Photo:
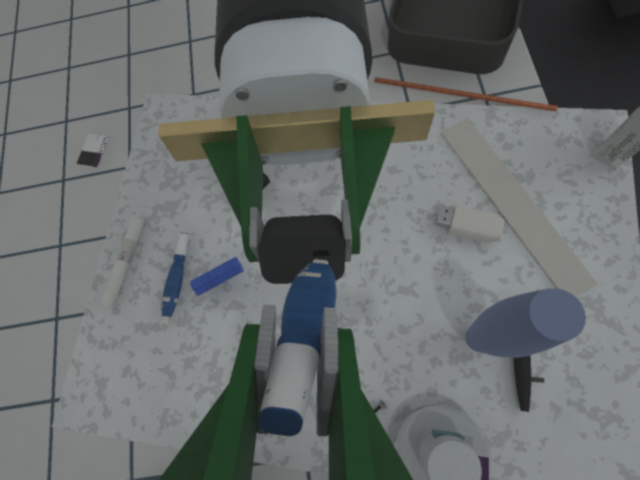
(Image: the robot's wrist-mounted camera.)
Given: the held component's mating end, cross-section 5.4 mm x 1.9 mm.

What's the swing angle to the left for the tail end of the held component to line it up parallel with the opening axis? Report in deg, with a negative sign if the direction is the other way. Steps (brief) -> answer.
Tip at (320, 262)
50 mm back along its center line: (297, 355)
If it were straight, that would be at (318, 393)
The difference has a component of 21.1 px to the left
At about 5.2 px/mm, that's 21.1 / 5.2 = 4.1 mm
Its tail end leans asin(4.1 / 50) = 5° that way, so its tip points to the right
Answer: -5
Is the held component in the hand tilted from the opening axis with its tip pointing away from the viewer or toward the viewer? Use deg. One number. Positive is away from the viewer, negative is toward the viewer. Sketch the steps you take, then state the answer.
Tip at (320, 262)
50 mm back along its center line: (297, 355)
If it were straight, that would be at (318, 393)
The difference has a component of 33.7 px toward the viewer
At about 3.79 px/mm, that's 33.7 / 3.79 = 8.9 mm
Its tail end leans asin(8.9 / 50) = 10° that way, so its tip points away from the viewer
Answer: 10
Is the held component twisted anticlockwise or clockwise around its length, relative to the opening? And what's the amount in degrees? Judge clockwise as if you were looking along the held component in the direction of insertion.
clockwise, 8°
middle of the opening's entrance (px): (320, 253)
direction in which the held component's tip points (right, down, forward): [0.09, -0.31, 0.95]
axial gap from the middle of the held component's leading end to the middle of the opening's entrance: 7.2 mm
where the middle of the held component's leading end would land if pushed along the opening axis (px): (320, 251)
